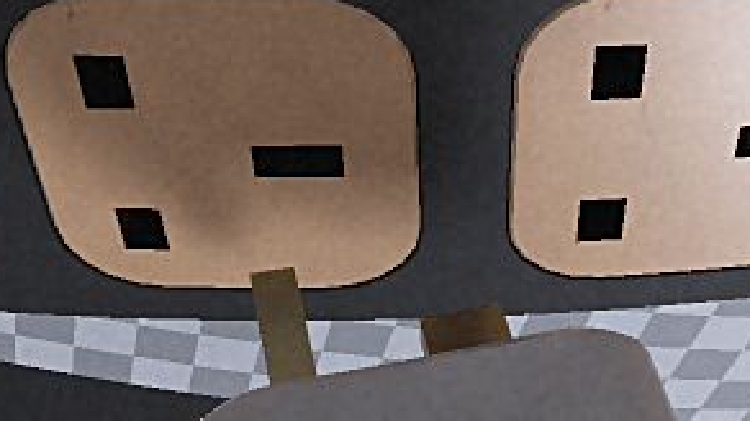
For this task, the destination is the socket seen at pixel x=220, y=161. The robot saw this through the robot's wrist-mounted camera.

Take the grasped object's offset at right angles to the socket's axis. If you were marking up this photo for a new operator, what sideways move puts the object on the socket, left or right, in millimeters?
Left, 16.4 mm
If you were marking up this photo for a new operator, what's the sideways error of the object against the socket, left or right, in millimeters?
Right, 16.4 mm
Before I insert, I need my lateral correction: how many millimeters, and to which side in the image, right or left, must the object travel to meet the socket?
16.4 mm, left
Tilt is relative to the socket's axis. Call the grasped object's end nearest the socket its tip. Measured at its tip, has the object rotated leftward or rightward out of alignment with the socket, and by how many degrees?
Leftward, 11°
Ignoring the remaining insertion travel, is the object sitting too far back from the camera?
Yes.
